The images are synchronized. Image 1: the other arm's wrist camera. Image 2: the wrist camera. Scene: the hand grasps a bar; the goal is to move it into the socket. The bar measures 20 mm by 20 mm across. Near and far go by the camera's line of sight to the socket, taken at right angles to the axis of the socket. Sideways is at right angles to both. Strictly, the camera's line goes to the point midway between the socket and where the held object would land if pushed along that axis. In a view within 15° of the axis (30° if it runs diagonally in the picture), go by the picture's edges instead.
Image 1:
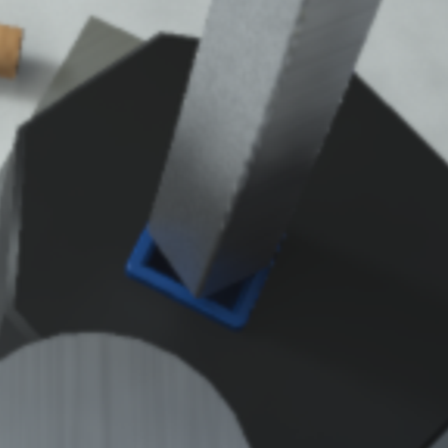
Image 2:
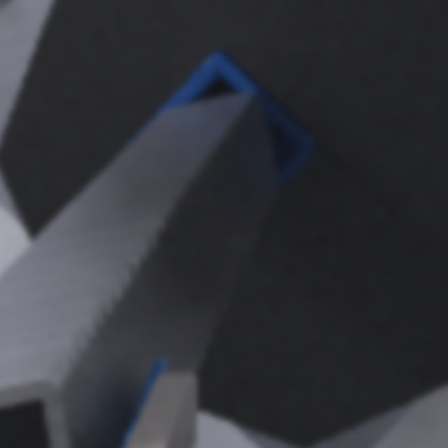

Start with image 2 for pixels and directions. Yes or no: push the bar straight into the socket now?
No. Tilt the bar's rear end 3.4° right and 3.6° away from the camera, pivoting on its tip. Roll it 34.4° counterclockwise, as seen from its rear end. Then guide it straight in.
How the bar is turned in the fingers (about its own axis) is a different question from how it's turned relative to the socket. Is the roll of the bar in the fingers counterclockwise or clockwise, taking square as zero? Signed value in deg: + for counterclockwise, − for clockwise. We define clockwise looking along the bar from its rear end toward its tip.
12.4
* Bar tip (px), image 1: (209, 245)
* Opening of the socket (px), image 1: (208, 248)
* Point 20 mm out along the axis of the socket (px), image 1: (234, 199)
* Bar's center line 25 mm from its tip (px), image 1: (234, 175)
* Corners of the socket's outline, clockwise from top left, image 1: (183, 190), (267, 233), (234, 308), (146, 263)
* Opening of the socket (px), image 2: (221, 149)
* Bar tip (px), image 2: (220, 151)
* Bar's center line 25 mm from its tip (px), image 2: (194, 187)
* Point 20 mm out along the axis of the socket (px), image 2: (205, 187)
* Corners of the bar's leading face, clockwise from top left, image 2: (159, 110), (259, 88), (281, 192), (180, 214)
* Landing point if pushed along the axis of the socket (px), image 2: (220, 149)
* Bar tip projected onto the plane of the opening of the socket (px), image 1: (208, 247)
